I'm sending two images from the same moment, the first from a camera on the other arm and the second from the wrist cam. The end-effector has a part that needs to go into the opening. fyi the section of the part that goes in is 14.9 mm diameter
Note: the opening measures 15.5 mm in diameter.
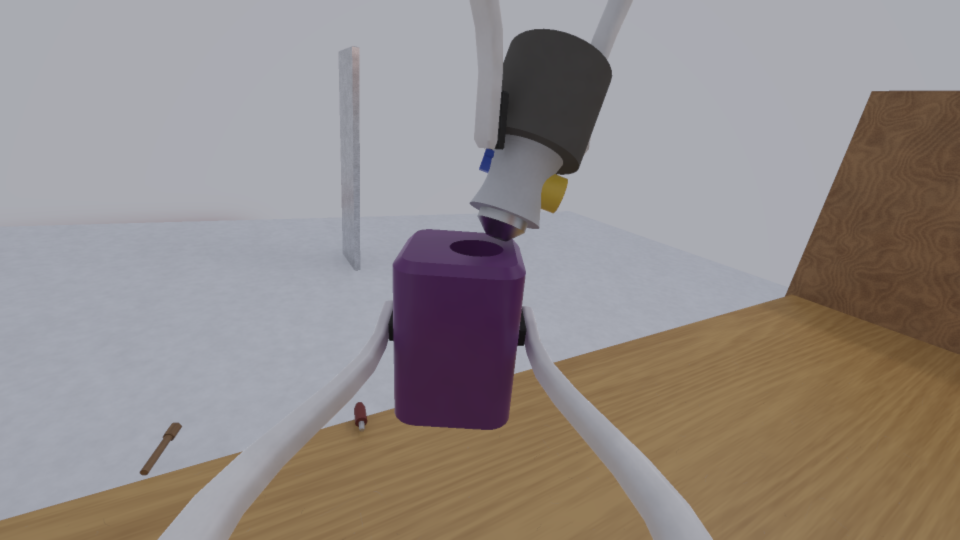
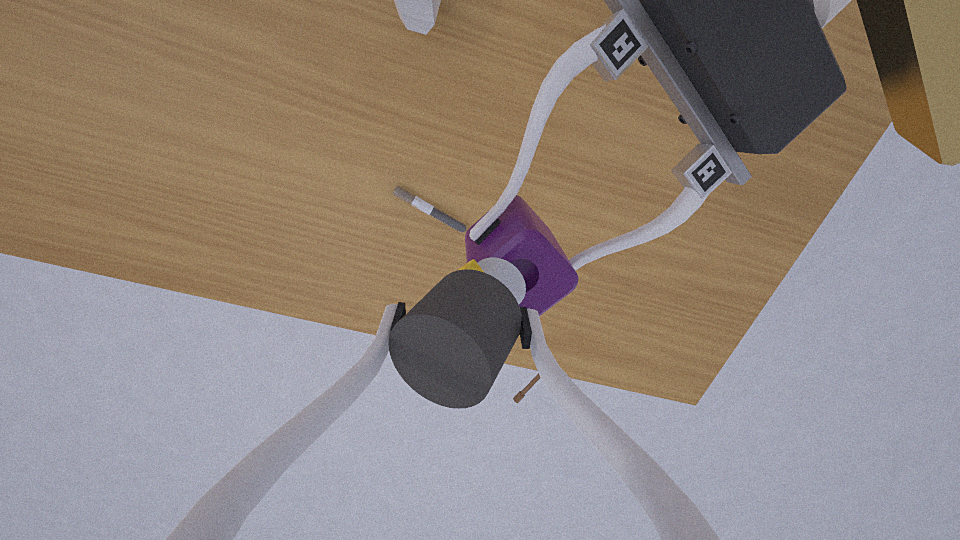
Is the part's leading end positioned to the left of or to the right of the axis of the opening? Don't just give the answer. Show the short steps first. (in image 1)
Tip at [496, 237], opening at [476, 247]
Gap along the axis ≈ 2.3 mm
Pushed straight in, it lands at [495, 245]
Its miss has a component of 18.8 px to the right
Scale that way ≈ 3.42 px/mm
Offset = 18.8 / 3.42 = 5.5 mm
Answer: Right

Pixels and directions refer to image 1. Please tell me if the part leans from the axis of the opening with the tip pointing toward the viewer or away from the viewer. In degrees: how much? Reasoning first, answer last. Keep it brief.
If it were straight, the part would be seen about 74° from end-on
It's seen about 95° from end-on
Its rear end leans 95 - 74 = 21° away from the viewer, so its tip points toward the viewer
Answer: 21° toward

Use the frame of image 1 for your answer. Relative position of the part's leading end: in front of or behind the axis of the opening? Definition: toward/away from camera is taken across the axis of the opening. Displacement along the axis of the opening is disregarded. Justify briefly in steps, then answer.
Image 1: tip at [496, 237], opening at [476, 247]
Image 2: tip at [503, 276], opening at [519, 276]
Let g be the gap along the axis, d the offset away from image 1's camera, and s the offset to the right in image 1
s ≈ 5.5 mm
In image 1 it looks 3.4 mm out along the axis: 0.95 g + 0.3 d - 0.01 s = 3.4
In image 2 it looks -5.8 mm across the axis (right is positive): -0.92 d - 0.38 s = -5.8
Solving: g = 2.4 mm, d = 4.0 mm
Answer: Behind
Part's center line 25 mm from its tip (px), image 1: [525, 157]
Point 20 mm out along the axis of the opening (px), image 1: [481, 177]
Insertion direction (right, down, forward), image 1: [-0.07, 0.93, 0.36]
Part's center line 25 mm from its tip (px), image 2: [478, 309]
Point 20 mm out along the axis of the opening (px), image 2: [528, 303]
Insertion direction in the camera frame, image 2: [-0.06, -0.45, 0.89]
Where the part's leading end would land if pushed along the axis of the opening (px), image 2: [502, 273]
